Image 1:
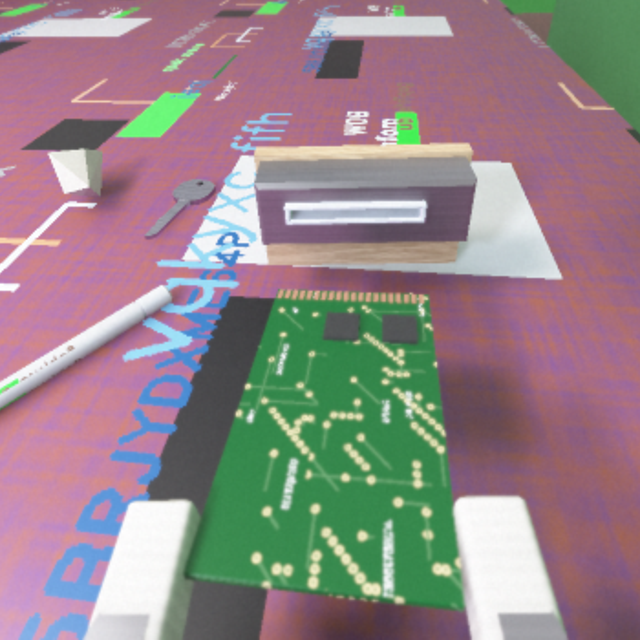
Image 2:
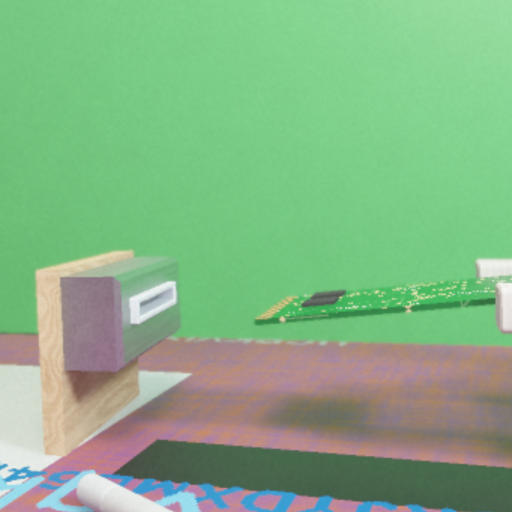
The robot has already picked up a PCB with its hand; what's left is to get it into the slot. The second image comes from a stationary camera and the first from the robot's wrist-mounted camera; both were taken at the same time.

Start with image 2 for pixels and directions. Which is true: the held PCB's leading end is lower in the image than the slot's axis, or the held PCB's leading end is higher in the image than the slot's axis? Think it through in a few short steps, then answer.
Leading end at [271, 310], slot at [158, 301]
Gap along the axis ≈ 34.0 mm
Pushed straight in, it lands at [157, 310]
Its miss has a component of 9.0 px down in the image
Scale that way ≈ 3.32 px/mm
Offset = 9.0 / 3.32 = 2.7 mm
Answer: Lower
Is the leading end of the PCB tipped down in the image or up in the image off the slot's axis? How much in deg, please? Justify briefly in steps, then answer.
Leading end at [271, 310]
50 mm back along its center line: [457, 292]
If it were straight, that would be at [459, 310]
The difference has a component of 17.6 px up in the image
At about 3.76 px/mm, that's 17.6 / 3.76 = 4.7 mm
Its tail end leans asin(4.7 / 50) = 5° that way, so its leading end points down in the image
Answer: Down, 5°
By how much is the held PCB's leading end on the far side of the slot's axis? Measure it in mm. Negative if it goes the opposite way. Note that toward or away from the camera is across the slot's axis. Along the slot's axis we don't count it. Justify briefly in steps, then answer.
Image 2: leading end at [271, 310], slot at [158, 301]
Image 1: leading end at [352, 293], slot at [355, 215]
Let g be the gap along the axis, d the offset away from image 2's camera, and s the offset downward in image 2
s ≈ 2.7 mm
In image 2 it looks 32.5 mm out along the axis: 0.97 g + 0.25 d = 32.5
In image 1 it looks -2.2 mm across the axis (right is positive): 0.98 d - 0.18 s = -2.2
Solving: g = 34.0 mm, d = -1.7 mm
Answer: -1.7
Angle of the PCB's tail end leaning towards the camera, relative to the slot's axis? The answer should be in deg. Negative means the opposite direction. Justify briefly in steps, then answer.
If it were straight, the PCB would be seen about 83° from end-on
It's seen about 76° from end-on
Its tail end leans 83 - 76 = 7° towards the camera, so its leading end points away from the camera
Answer: 7
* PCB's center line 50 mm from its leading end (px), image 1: [332, 469]
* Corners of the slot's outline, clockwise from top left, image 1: [290, 211], [421, 209], [420, 218], [291, 220]
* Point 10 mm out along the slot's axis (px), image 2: [191, 301]
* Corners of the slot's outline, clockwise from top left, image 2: [139, 304], [174, 287], [175, 298], [140, 317]
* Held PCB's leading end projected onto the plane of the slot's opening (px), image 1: [349, 221]
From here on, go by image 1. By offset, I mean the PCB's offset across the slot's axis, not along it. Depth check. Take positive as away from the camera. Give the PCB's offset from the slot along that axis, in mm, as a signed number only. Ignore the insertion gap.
+2.4
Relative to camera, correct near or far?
Near
